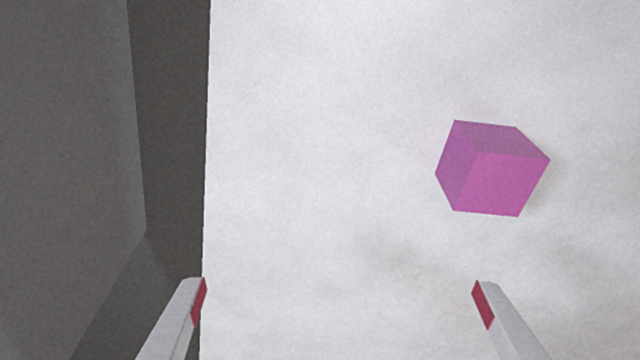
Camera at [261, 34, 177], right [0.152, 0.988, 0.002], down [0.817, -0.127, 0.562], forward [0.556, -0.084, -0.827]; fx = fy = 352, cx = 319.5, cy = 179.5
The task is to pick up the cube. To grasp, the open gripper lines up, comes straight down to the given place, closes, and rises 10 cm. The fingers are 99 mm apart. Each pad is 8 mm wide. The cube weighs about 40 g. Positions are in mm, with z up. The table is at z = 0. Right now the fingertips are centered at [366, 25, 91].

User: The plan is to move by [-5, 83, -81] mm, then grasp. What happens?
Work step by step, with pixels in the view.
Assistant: Open fingertips: [393, 138] and [578, 142]
Their height above the table: 10 mm
Way in: clear.
The fingers overlap it by 25 mm from their tips.
Width at the pads: 35 mm
Once gripped, the pads press on it head-on.
Weight: about 40 g
Center of mass: [485, 167], 13 mm horizontally from the middle of where it's gripped
The pads can hold that.
Answer: It's held firmly, and lifts cleanly.

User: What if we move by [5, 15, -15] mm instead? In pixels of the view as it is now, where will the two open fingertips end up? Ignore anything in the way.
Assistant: [255, 257] and [495, 261]

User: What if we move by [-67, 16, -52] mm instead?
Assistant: [224, 55] and [481, 60]

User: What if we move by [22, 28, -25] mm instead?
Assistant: [296, 263] and [512, 266]

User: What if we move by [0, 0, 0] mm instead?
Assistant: [205, 282] and [473, 285]
